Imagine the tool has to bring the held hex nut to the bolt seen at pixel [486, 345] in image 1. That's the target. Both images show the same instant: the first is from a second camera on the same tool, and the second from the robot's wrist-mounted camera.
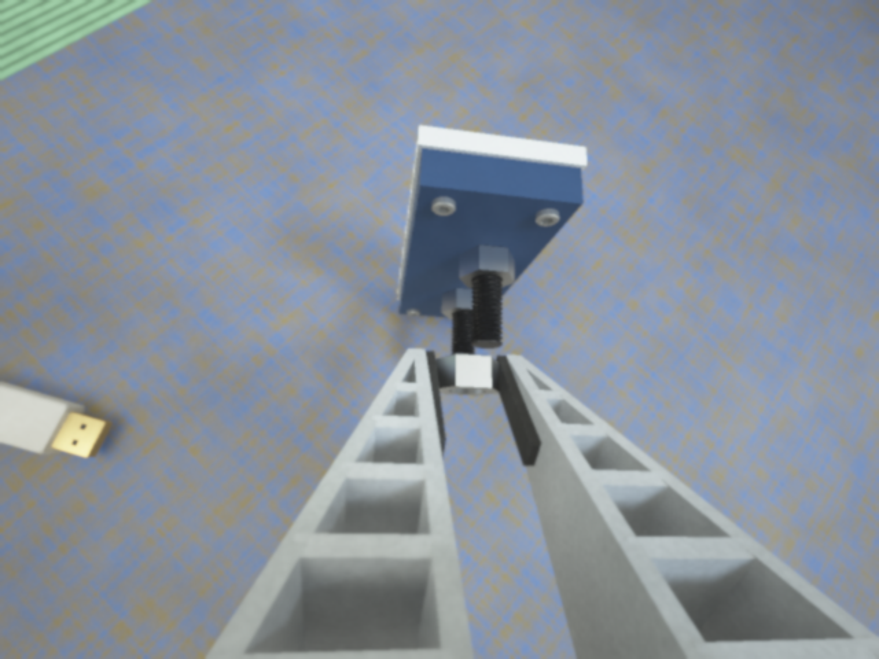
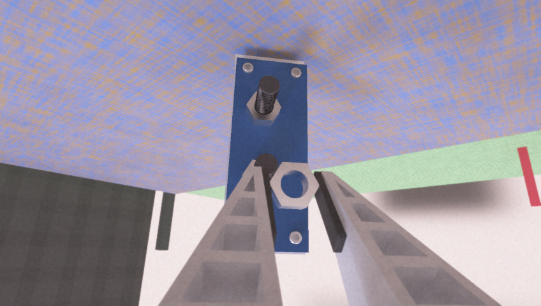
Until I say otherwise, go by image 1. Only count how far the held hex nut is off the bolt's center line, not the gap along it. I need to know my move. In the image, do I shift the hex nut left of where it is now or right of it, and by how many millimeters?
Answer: Right of it, 5 mm
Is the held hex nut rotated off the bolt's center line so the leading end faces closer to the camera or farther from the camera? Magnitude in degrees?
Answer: 2 degrees farther
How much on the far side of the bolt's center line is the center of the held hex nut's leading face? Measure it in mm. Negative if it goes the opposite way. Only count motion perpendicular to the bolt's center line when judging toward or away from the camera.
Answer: -10
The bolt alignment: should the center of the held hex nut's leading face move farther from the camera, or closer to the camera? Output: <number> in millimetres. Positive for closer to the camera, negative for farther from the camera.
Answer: -10
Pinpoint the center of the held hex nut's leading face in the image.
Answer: (467, 360)
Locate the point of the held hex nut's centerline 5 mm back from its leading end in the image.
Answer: (467, 383)
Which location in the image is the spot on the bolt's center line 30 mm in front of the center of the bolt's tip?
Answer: (486, 472)
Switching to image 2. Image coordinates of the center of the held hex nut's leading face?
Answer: (290, 188)
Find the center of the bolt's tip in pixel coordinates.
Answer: (266, 164)
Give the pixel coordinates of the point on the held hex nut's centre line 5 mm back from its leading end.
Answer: (293, 185)
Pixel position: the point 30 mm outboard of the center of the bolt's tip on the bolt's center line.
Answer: (282, 130)
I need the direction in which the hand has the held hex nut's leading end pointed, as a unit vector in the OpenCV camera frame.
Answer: [-0.13, 0.28, 0.95]
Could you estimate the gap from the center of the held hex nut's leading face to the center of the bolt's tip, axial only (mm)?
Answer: 6
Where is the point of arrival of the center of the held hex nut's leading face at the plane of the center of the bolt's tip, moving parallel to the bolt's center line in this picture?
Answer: (286, 191)
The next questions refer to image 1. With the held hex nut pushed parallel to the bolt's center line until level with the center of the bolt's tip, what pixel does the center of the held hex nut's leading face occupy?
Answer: (467, 334)
